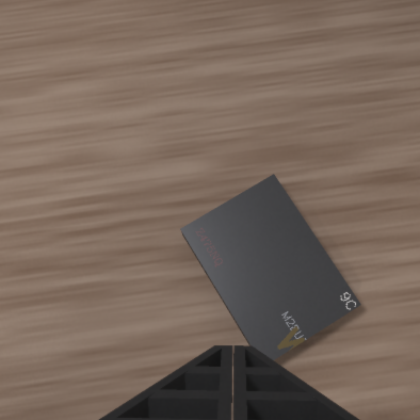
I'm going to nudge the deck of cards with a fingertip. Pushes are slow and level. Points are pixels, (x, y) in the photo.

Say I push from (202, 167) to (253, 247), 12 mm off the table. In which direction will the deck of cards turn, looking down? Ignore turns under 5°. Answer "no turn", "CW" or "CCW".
no turn
